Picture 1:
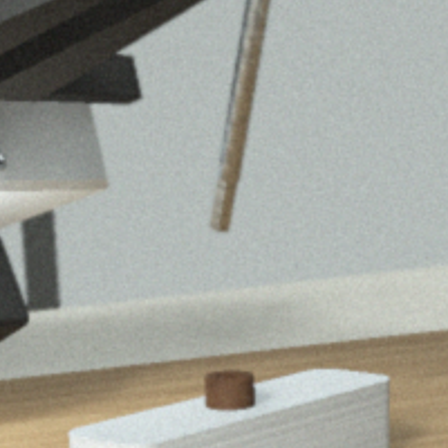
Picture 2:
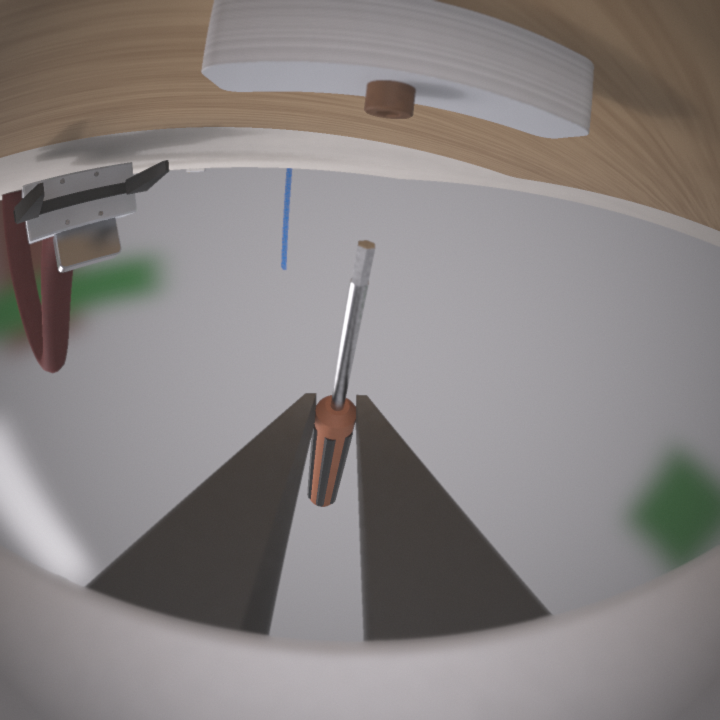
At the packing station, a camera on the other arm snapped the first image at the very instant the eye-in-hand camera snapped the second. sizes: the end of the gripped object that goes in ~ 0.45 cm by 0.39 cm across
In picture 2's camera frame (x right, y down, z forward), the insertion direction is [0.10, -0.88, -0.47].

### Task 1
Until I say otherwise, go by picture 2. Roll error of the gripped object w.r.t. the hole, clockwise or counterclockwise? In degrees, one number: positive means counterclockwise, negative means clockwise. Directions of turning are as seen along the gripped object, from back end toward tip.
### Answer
4.0

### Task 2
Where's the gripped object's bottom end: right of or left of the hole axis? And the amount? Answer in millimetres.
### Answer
Left, 1.4 mm

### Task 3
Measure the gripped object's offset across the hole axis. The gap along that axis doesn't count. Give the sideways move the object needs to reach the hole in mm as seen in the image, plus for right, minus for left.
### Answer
+1.4 mm

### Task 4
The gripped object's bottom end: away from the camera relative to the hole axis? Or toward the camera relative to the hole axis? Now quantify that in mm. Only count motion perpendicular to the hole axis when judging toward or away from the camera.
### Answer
Toward, 0.2 mm

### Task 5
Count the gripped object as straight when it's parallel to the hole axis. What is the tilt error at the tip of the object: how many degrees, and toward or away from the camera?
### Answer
16.6° toward the camera

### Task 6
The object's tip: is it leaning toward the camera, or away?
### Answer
toward

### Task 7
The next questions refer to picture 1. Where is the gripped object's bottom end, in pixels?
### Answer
[219, 228]

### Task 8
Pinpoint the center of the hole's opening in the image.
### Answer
[229, 374]

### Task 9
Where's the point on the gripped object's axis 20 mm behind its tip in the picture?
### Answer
[236, 127]

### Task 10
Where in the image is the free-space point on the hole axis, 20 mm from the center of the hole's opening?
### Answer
[226, 275]

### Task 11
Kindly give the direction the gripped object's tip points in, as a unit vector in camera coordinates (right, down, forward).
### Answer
[-0.19, 0.84, 0.51]

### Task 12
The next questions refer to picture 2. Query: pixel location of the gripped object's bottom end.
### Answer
[366, 243]

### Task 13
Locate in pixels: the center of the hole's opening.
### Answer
[388, 114]

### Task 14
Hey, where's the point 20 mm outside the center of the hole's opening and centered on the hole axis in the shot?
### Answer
[378, 202]

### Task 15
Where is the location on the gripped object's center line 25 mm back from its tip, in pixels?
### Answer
[350, 329]

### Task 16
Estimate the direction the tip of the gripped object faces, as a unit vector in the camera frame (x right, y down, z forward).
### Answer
[0.15, -0.70, -0.70]

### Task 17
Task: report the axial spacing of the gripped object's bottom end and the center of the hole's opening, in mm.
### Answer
29.3 mm

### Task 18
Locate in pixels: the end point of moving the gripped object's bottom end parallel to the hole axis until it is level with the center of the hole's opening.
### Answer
[381, 113]

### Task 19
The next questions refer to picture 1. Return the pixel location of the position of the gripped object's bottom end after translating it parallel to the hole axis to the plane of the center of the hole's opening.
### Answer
[224, 375]
